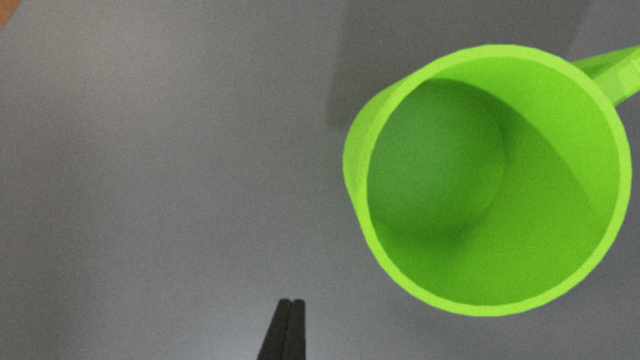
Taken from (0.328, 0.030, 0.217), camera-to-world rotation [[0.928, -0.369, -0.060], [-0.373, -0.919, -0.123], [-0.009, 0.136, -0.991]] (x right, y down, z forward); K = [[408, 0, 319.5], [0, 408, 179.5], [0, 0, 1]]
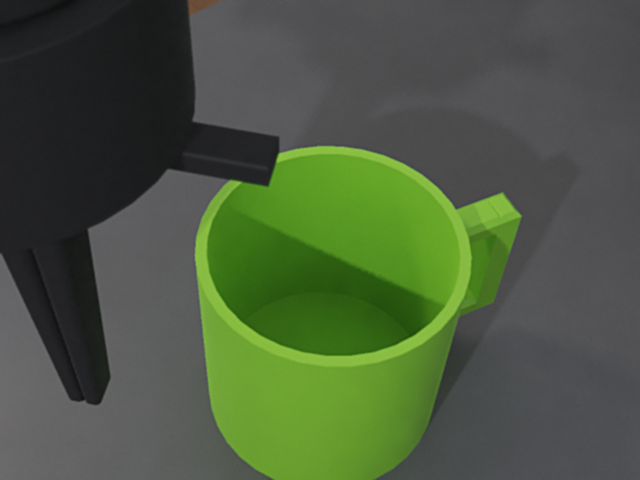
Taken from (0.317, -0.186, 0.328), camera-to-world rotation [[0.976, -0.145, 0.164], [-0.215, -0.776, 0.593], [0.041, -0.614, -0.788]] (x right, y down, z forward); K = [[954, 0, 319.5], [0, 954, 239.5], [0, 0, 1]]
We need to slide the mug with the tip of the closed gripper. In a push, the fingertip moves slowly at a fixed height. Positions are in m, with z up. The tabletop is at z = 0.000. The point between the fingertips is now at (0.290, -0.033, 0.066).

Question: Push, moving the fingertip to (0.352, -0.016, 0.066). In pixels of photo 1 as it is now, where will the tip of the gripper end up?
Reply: (427, 212)

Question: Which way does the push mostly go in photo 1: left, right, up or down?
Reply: right

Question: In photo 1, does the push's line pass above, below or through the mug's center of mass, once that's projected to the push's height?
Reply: Through it

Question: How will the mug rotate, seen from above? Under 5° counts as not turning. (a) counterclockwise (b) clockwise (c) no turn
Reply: c

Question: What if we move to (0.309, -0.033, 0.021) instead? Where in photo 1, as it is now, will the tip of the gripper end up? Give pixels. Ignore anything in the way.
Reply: (335, 255)

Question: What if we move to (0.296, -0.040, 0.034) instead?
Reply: (316, 289)

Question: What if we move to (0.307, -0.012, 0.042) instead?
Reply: (314, 229)

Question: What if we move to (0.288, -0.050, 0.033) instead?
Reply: (308, 312)

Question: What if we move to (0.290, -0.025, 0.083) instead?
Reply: (279, 313)

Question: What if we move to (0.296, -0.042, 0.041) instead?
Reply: (318, 299)

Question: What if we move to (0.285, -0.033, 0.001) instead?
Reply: (294, 259)
